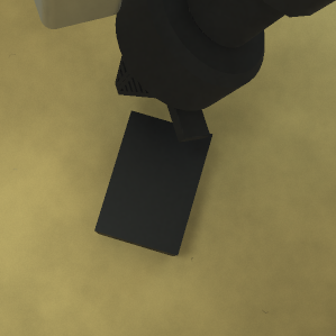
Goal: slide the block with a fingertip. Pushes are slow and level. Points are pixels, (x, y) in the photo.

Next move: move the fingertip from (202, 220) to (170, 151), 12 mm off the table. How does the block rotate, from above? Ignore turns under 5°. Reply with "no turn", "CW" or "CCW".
CCW
